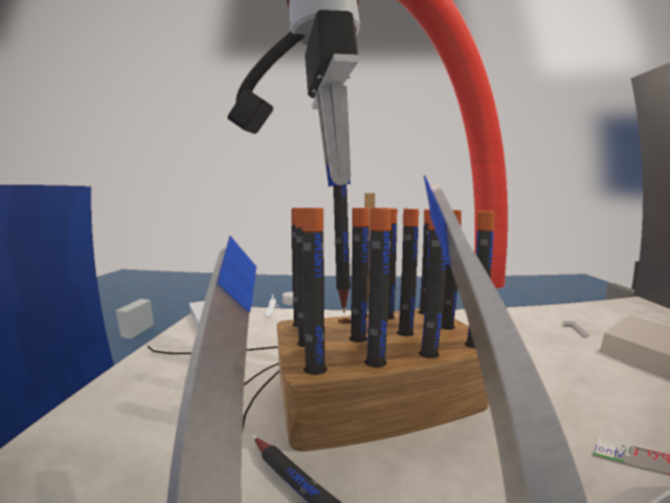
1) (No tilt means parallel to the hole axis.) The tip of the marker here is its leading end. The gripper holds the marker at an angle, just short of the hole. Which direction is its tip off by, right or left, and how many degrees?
Right, 2 degrees
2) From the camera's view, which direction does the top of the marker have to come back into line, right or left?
Right
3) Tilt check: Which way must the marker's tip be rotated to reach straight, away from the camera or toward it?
The tip must be rotated 8° away from the camera.
